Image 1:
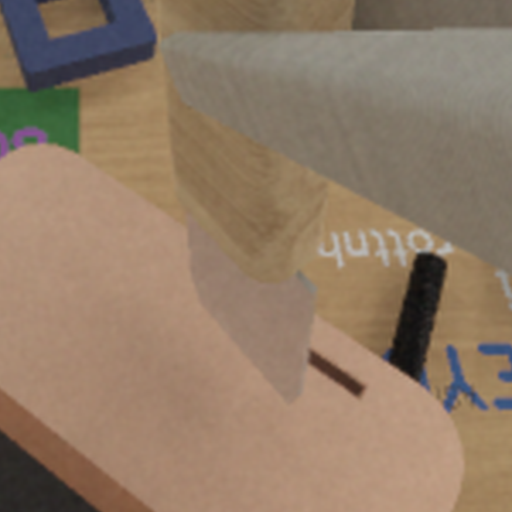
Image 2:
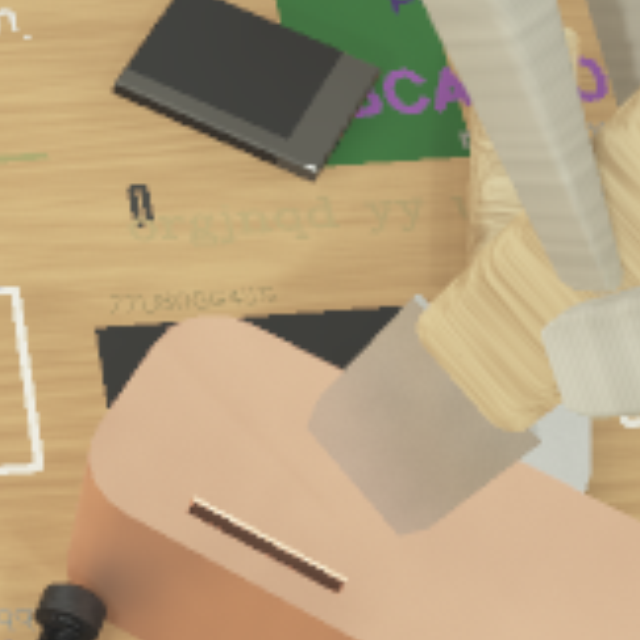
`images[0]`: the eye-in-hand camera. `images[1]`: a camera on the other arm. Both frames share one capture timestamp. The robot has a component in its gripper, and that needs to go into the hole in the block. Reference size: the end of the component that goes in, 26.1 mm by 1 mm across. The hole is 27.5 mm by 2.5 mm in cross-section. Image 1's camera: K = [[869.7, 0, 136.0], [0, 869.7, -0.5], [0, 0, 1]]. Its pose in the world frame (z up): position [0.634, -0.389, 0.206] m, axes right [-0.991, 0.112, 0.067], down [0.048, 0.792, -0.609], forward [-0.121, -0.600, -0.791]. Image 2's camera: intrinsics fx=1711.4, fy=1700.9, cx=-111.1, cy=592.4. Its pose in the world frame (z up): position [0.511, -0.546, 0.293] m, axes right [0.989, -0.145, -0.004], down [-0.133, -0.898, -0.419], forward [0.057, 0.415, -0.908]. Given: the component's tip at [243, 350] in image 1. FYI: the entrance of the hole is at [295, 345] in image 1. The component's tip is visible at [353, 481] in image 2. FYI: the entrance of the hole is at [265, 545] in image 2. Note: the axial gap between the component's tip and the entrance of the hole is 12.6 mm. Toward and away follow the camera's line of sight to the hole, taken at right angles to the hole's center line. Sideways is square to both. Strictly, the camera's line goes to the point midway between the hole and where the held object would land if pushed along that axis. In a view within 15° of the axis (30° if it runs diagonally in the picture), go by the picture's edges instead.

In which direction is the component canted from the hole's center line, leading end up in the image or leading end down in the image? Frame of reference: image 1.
down
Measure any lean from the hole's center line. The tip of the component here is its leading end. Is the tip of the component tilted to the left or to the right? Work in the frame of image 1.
The tip is tilted to the right.
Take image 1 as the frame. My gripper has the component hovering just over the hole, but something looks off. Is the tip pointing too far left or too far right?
Too far right.
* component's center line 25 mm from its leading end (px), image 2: [423, 418]
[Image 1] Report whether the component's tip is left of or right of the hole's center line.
left
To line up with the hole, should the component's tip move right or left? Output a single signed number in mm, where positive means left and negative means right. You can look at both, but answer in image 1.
-12
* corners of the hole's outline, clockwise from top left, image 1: [235, 295], [365, 385], [359, 397], [228, 306]
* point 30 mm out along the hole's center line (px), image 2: [304, 455]
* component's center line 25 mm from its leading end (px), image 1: [244, 280]
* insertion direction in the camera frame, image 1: [-0.07, 0.61, 0.79]
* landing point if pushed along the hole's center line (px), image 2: [335, 517]
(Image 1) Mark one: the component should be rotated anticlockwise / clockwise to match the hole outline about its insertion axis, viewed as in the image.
anticlockwise
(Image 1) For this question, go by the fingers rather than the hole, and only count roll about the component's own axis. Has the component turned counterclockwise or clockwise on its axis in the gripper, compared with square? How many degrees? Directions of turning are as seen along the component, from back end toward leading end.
0°
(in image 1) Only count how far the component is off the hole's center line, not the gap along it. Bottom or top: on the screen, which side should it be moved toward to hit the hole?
top
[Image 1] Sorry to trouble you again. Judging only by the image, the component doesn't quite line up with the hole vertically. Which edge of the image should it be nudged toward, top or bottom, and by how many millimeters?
Top, 5 mm
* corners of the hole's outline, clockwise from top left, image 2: [194, 499], [344, 580], [337, 591], [187, 510]
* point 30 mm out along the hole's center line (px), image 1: [336, 288]
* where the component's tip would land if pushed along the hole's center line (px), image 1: [232, 371]
